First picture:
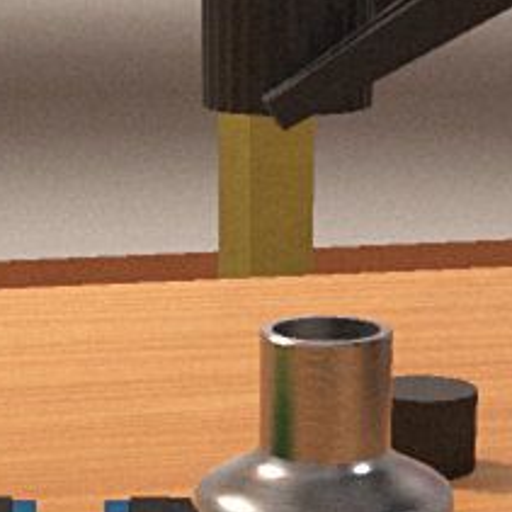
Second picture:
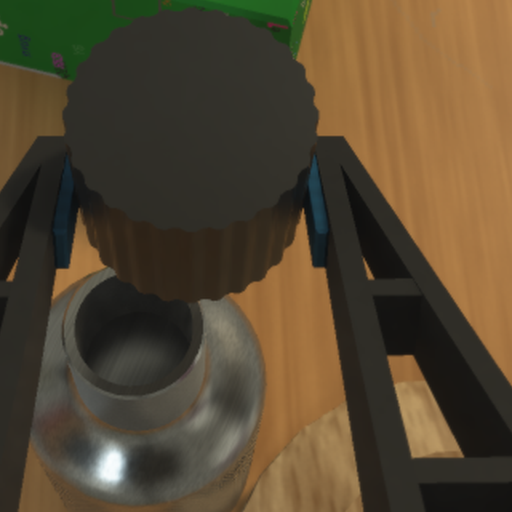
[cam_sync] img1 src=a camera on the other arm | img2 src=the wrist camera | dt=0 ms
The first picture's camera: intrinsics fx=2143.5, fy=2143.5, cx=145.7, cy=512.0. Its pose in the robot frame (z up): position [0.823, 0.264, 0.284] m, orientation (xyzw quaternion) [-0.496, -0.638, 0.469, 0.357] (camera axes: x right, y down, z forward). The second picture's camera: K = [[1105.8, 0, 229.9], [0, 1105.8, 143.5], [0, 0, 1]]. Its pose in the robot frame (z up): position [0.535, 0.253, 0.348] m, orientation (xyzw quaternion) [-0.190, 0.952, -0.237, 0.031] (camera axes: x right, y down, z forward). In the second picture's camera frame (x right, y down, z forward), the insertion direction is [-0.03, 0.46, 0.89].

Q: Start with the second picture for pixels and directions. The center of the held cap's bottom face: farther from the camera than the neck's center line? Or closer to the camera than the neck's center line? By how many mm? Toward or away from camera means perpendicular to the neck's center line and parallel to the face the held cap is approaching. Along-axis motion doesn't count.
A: 3.4 mm farther
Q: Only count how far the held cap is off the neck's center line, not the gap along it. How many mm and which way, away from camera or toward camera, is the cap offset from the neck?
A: 3.4 mm away from the camera.
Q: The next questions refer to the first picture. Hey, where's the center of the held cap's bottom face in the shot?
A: (287, 105)
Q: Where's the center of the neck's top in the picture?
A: (326, 328)
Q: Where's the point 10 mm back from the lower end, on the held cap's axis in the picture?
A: (287, 24)
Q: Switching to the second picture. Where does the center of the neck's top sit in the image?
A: (133, 327)
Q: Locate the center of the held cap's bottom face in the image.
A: (191, 198)
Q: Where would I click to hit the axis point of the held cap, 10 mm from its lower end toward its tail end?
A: (191, 151)
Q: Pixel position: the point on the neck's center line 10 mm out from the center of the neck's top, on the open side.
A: (129, 298)
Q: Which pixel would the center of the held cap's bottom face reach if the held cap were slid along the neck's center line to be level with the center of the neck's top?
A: (191, 295)
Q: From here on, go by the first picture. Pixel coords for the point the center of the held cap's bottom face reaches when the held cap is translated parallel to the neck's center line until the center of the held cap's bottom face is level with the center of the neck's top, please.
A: (284, 318)
